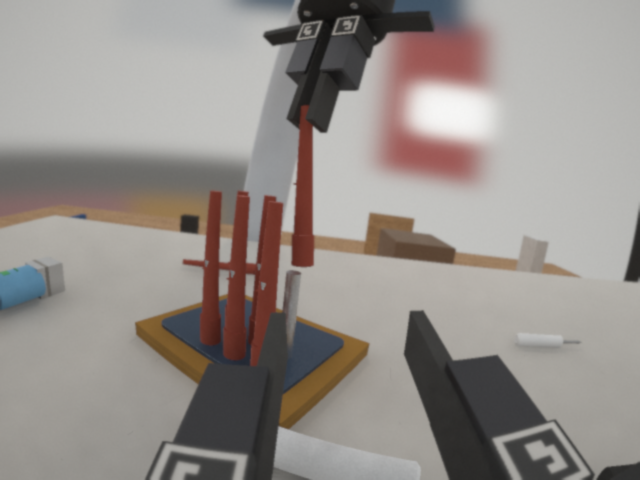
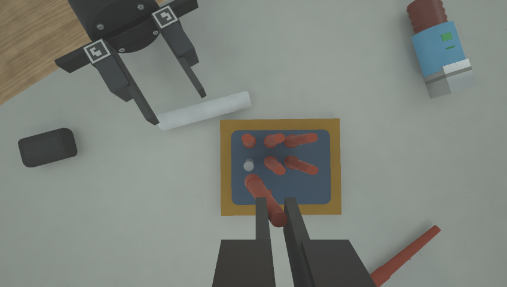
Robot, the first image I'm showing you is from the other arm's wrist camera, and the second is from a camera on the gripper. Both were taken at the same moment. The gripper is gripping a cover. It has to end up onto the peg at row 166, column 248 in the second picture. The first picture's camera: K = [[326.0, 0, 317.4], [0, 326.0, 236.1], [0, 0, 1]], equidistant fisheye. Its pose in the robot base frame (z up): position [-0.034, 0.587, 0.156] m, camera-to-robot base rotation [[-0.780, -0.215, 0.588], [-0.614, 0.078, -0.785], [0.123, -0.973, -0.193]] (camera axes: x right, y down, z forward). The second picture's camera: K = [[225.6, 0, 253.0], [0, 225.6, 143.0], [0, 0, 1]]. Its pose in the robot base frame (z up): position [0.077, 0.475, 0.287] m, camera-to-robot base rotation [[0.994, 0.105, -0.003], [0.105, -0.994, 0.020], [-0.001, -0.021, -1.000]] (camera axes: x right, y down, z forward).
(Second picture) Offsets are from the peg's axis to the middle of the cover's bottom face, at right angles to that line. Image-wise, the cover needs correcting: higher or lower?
Higher
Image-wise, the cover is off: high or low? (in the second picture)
Low
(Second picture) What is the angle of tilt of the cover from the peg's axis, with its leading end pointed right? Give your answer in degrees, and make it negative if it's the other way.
-7
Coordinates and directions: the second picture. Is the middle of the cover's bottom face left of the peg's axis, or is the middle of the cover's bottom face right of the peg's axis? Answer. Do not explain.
Right
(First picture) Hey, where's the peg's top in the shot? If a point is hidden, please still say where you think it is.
(293, 272)
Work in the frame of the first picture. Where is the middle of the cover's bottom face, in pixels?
(302, 265)
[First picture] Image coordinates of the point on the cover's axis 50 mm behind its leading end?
(304, 177)
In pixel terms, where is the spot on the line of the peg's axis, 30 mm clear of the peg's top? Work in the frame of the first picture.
(300, 217)
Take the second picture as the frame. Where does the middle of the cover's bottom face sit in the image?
(252, 181)
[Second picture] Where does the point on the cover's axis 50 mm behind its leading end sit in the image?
(262, 196)
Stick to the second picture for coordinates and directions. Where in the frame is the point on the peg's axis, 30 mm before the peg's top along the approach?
(247, 169)
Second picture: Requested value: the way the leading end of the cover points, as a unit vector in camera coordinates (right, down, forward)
[-0.13, -0.01, 0.99]
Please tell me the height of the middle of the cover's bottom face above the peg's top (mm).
1.1 mm
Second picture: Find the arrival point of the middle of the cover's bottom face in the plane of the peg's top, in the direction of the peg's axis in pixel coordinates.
(252, 181)
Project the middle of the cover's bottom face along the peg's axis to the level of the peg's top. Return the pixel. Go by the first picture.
(302, 267)
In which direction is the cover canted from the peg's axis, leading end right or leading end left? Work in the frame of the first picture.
Right
